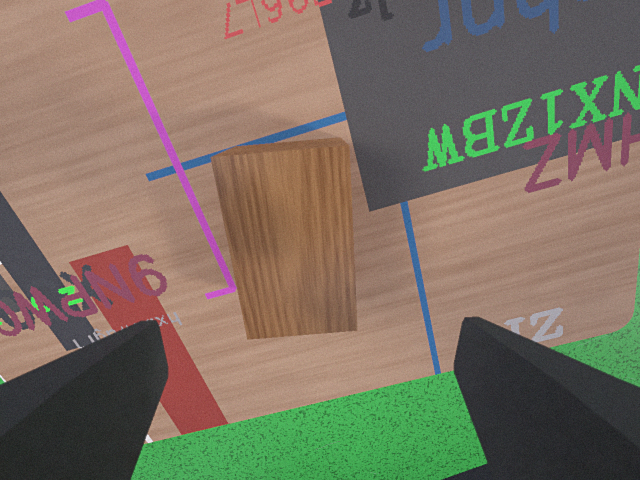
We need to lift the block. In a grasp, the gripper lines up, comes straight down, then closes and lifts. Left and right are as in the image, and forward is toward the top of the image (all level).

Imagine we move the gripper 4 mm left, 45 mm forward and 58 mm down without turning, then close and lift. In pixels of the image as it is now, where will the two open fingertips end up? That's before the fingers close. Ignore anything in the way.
(198, 132) and (398, 133)

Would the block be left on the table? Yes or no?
No
